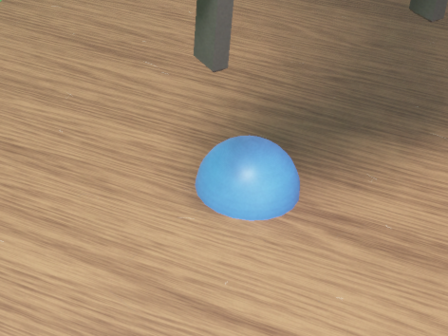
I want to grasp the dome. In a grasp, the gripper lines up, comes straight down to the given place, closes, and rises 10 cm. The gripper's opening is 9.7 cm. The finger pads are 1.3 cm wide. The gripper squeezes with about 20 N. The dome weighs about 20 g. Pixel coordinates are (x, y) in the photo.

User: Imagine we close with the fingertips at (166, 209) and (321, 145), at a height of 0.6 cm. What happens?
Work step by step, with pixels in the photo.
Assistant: Way in: clear.
The fingers overlap it by 1.9 cm from their tips.
Width at the pads: 4.7 cm
Once gripped, the pads press on it about 20° from head-on.
Weight: about 20 g
Center of mass: (249, 171), 0.1 cm horizontally from the middle of where it's gripped
The pads can hold that.
Answer: It's held firmly, and lifts cleanly.
